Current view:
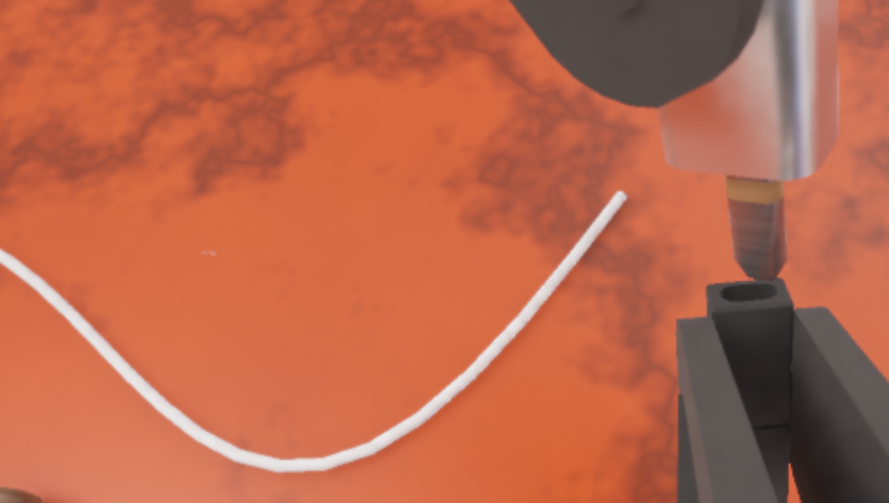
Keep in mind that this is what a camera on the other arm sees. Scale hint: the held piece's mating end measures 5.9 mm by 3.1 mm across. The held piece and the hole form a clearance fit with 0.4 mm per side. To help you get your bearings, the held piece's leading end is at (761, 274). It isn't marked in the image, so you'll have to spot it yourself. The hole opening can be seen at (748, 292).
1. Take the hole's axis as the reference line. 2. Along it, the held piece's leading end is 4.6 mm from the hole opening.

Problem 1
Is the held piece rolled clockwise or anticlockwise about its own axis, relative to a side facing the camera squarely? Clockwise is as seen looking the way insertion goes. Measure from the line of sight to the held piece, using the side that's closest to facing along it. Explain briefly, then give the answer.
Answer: Across its tip, its midline runs from (746, 271) to (777, 276)
Square to the camera, that would run from (745, 275) to (778, 272)
So it's rolled about 23° clockwise
Answer: Clockwise

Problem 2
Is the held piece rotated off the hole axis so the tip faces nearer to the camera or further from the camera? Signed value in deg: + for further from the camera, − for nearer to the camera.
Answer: 11

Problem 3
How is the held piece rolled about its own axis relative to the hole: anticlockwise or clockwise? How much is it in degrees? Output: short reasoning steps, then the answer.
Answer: Across its tip, its midline runs from (746, 271) to (777, 276)
Matched to the hole, that would run from (745, 277) to (778, 271)
So it's rolled about 30° clockwise
Answer: 30° clockwise

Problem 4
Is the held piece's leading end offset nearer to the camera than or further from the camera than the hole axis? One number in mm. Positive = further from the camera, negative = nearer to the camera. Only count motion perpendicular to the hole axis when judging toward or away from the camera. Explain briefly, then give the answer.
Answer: Tip at (761, 274), hole at (748, 292)
Gap along the axis ≈ 4.6 mm
Pushed straight in, it lands at (761, 310)
Its miss has a component of 18.6 px nearer to the camera
Scale that way ≈ 4.37 px/mm
Offset = 18.6 / 4.37 = 4.3 mm
Answer: -4.3

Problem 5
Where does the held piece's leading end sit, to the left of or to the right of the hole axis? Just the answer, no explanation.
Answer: Right

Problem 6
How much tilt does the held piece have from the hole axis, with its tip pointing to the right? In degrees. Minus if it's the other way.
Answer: 4

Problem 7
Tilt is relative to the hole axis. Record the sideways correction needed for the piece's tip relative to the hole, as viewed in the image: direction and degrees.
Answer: Left, 4°
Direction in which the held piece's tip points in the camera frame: [0.18, 0.73, 0.66]
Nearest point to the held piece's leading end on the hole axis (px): (748, 256)
